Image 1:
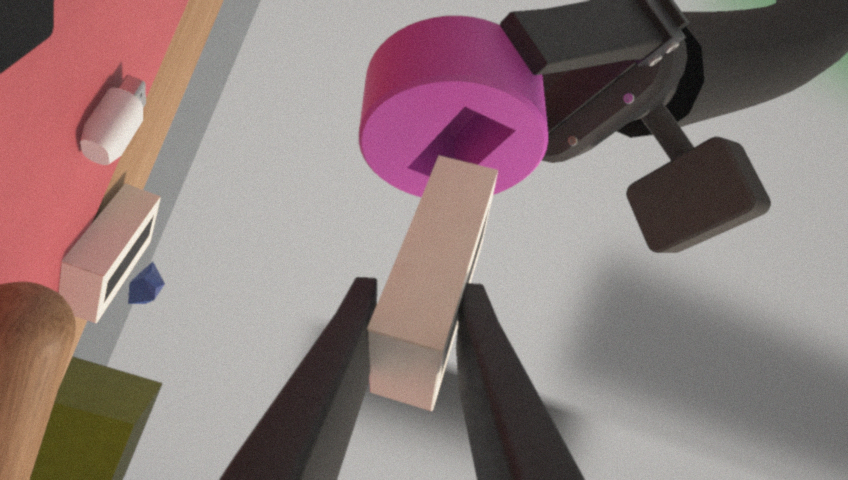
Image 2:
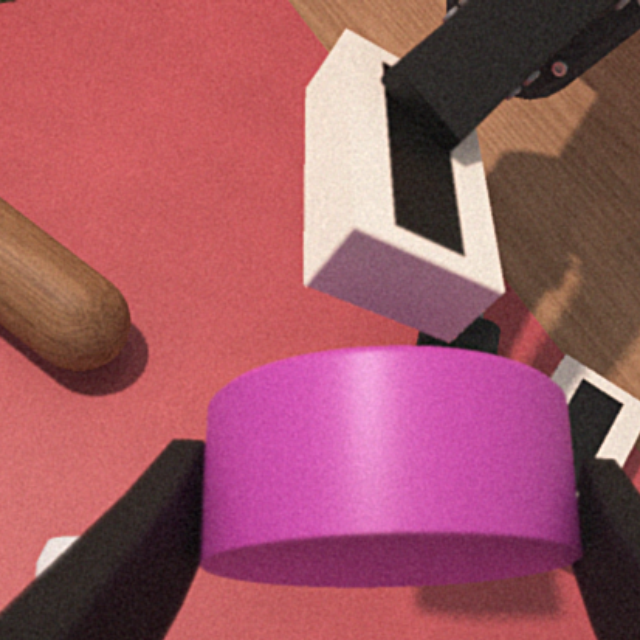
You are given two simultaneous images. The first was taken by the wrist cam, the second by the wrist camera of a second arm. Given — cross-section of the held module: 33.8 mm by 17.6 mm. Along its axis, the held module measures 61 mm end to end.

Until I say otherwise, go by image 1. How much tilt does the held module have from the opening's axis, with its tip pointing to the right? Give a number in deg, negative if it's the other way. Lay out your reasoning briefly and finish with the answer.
Tip at (462, 201)
50 mm back along its center line: (415, 337)
If it were straight, that would be at (461, 356)
The difference has a component of 46.0 px to the left
At about 3.83 px/mm, that's 46.0 / 3.83 = 12.0 mm
Its rear end leans asin(12.0 / 50) = 14° that way, so its tip points to the right
Answer: 14
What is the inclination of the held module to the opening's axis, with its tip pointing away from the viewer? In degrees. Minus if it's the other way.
9
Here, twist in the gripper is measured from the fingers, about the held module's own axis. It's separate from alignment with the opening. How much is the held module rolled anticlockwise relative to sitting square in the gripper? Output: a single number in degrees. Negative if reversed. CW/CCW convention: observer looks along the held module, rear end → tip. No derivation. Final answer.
-1
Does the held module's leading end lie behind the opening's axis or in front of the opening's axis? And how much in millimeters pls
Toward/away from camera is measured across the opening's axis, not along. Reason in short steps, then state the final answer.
Image 1: tip at (462, 201), opening at (458, 150)
Image 2: tip at (405, 290), opening at (394, 405)
Let g be the gap along the axis, d the offset away from image 1's camera, and s the offset to the right in image 1
s ≈ 1.2 mm
In image 1 it looks 15.9 mm out along the axis: 0.77 g + 0.64 d = 15.9
In image 2 it looks 2.7 mm across the axis (right is positive): -0.77 d + 0.64 s = 2.7
Solving: g = 22.7 mm, d = -2.5 mm
Answer: 2.5 mm in front
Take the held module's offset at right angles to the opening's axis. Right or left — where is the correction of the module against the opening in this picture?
Left
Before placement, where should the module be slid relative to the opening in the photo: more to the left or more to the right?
It should be slid more to the left.
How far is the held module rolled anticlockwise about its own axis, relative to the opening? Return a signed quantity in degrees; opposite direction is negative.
29
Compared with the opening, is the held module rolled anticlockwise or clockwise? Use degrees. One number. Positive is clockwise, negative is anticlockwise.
-29
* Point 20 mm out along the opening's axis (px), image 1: (458, 198)
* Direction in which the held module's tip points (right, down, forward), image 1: [0.28, -0.74, 0.61]
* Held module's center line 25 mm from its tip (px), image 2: (398, 199)
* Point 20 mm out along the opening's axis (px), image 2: (391, 302)
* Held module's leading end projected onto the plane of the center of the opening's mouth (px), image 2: (409, 406)
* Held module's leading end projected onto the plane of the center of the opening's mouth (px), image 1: (462, 145)
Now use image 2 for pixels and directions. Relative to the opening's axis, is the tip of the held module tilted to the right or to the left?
Right
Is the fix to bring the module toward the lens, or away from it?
Toward the lens, 0.8 mm.
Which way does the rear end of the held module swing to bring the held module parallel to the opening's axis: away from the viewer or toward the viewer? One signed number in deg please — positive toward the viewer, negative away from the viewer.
17
